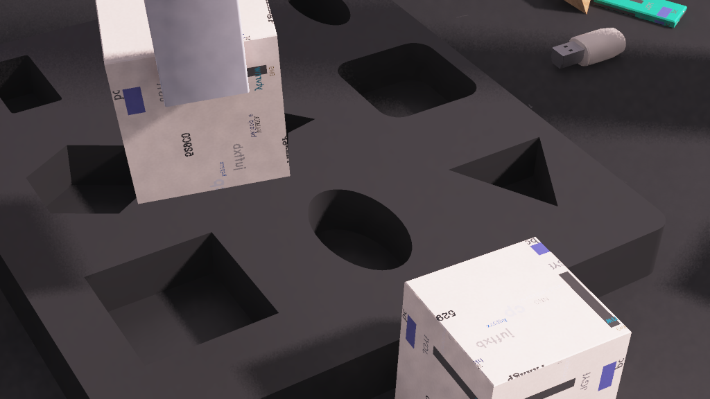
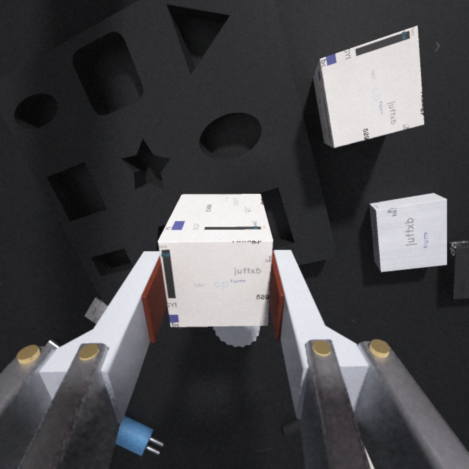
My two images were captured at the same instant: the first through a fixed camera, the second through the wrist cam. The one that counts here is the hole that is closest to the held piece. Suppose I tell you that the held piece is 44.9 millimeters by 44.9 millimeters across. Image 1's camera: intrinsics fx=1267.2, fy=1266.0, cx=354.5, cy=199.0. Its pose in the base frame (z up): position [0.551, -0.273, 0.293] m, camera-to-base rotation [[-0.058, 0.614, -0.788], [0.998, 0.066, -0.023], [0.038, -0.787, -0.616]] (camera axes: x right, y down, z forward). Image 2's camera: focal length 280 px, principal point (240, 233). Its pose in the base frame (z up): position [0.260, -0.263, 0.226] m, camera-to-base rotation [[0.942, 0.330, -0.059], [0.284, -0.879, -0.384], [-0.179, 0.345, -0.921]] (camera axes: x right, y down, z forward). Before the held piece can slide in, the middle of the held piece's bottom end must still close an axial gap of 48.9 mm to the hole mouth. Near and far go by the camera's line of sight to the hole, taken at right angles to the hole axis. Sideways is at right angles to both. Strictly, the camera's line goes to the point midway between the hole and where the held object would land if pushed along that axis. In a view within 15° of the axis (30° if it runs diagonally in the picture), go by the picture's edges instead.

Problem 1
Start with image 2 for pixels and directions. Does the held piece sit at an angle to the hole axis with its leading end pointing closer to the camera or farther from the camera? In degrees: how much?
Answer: 0 degrees
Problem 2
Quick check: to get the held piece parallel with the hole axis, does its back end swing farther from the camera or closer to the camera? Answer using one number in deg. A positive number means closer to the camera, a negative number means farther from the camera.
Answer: 0
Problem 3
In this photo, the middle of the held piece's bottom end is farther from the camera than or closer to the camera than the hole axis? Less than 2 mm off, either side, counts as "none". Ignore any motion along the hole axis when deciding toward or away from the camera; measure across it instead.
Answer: closer
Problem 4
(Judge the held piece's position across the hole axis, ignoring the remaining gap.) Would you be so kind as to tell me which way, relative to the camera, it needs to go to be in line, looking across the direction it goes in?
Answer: Away from the camera
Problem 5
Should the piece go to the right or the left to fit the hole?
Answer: It should go to the right.
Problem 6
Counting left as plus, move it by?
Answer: -19.6 mm
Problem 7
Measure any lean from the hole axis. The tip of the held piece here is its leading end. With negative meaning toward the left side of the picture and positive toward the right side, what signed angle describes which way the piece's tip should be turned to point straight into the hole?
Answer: +13°
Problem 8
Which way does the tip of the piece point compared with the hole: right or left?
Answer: Left
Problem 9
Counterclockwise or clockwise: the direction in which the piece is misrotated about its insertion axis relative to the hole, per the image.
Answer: clockwise
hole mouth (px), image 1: (180, 294)
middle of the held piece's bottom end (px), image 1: (203, 135)
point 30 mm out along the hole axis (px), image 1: (175, 221)
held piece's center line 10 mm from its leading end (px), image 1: (199, 112)
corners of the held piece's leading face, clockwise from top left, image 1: (121, 96), (263, 71), (290, 176), (138, 204)
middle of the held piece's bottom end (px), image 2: (222, 229)
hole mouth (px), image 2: (258, 223)
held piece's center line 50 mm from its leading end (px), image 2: (218, 278)
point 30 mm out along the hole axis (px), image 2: (252, 237)
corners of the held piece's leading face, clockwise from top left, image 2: (181, 194), (260, 194), (258, 260), (188, 261)
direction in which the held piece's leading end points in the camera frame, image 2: [-0.02, -0.45, 0.89]
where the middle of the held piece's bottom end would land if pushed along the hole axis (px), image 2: (237, 208)
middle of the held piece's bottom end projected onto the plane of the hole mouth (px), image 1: (208, 257)
